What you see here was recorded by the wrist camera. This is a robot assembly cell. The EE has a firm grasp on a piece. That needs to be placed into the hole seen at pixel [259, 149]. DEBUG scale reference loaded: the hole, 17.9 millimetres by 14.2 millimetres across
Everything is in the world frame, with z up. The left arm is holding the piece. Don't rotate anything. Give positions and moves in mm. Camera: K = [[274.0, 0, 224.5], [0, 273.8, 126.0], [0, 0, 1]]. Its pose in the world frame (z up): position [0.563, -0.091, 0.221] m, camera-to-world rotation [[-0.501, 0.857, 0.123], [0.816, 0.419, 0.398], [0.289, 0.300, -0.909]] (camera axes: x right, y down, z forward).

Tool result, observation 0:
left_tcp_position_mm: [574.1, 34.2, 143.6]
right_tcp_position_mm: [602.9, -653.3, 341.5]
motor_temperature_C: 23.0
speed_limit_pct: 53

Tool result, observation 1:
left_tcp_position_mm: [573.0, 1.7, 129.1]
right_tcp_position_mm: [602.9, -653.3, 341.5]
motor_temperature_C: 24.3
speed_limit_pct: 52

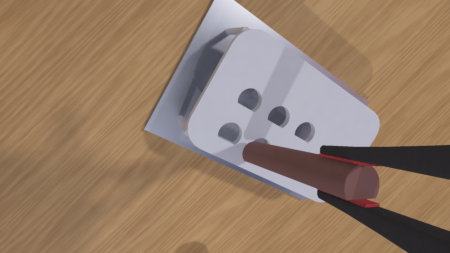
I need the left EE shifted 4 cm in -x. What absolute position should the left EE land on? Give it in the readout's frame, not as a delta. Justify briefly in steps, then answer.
Now at [573.0, 1.7, 129.1]
Move by [-40.0, 0.0, 0.0]
x: 573.0 - 40.0 = 533.0
y: 1.7 + 0.0 = 1.7
z: 129.1 + 0.0 = 129.1
Final answer: [533.0, 1.7, 129.1]
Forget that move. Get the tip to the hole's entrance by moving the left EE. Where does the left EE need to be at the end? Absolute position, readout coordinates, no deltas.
[570.3, 11.3, 117.5]
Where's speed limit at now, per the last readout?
52%
